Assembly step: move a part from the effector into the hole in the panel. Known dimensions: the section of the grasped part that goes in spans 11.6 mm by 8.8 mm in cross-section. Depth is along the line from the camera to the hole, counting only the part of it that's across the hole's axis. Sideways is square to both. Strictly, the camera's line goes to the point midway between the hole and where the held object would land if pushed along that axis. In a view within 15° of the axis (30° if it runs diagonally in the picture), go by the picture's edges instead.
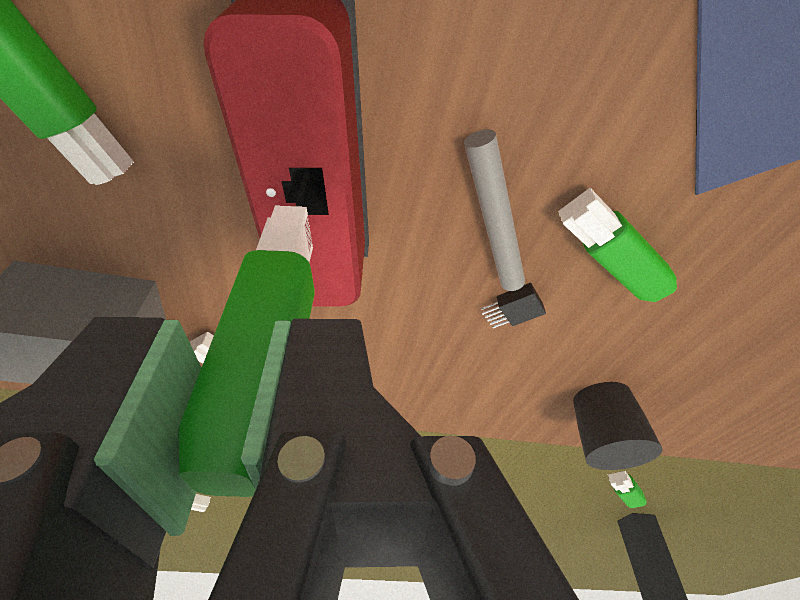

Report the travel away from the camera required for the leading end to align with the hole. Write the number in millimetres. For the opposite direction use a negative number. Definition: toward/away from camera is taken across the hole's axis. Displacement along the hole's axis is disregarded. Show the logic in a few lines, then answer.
Leading end at [295, 226], hole at [309, 192]
Gap along the axis ≈ 6.7 mm
Pushed straight in, it lands at [299, 209]
Its miss has a component of 19.4 px farther from the camera
Scale that way ≈ 3.6 px/mm
Offset = 19.4 / 3.6 = 5.4 mm
So: -5.4
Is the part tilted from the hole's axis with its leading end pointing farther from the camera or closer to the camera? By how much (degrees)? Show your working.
If it were straight, the part would be seen about 39° from end-on
It's seen about 42° from end-on
Its tail end leans 42 - 39 = 3° farther from the camera, so its leading end points closer to the camera
So: 3 deg closer
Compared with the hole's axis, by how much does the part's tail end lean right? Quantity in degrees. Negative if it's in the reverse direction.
0
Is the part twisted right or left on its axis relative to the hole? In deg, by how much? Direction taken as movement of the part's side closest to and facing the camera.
2 deg right
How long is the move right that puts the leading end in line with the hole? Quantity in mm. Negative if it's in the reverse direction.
1.1
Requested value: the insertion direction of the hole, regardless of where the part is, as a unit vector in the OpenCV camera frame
[0.00, -0.73, 0.69]
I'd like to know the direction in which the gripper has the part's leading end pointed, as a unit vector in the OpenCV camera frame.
[0.02, -0.76, 0.65]
